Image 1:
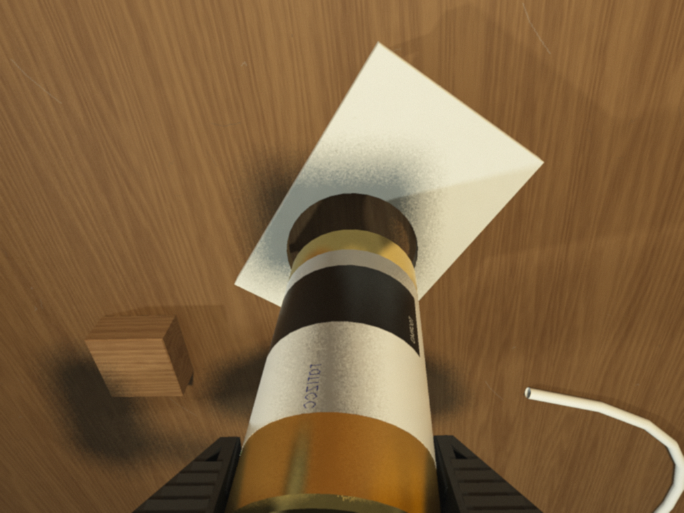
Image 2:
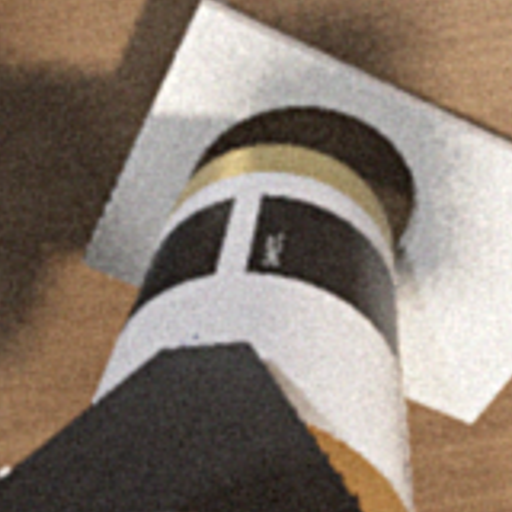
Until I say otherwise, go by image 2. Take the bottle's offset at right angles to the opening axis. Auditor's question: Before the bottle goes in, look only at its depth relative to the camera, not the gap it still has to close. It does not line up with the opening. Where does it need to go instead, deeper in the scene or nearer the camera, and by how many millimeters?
Nearer the camera, 1.1 mm

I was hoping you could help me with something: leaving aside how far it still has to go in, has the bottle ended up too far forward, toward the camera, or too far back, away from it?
back

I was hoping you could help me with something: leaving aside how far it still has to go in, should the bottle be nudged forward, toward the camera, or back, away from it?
forward

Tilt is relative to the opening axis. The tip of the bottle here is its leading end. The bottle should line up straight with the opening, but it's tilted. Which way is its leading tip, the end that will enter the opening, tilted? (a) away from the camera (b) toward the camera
a

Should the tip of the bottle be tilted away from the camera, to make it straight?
No

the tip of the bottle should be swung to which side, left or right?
left

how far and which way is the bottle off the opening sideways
5.4 mm left

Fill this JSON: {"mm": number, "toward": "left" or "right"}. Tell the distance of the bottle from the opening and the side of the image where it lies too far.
{"mm": 5.4, "toward": "left"}

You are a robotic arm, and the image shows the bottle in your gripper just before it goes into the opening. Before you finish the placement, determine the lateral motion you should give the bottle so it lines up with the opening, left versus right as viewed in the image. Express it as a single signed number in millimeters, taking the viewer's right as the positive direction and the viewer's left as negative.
+5.4 mm
